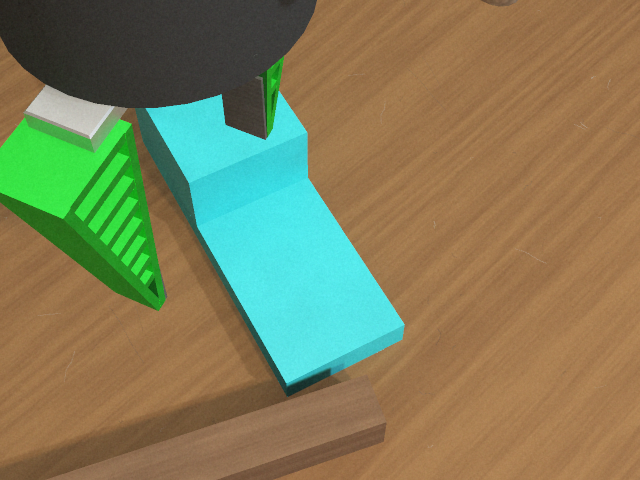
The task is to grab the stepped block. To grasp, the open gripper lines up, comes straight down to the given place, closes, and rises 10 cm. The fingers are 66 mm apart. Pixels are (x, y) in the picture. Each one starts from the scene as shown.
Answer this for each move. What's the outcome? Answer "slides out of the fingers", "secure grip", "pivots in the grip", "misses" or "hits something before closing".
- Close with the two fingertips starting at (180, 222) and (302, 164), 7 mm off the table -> secure grip
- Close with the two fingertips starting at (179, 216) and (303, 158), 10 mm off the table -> secure grip
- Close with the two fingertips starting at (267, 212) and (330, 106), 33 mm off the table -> slides out of the fingers
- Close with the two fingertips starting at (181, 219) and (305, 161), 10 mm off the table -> secure grip
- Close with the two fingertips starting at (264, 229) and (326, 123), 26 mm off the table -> slides out of the fingers
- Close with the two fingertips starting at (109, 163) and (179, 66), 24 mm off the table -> slides out of the fingers
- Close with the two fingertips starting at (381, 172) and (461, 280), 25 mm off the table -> misses
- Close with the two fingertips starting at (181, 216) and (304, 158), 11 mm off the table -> secure grip
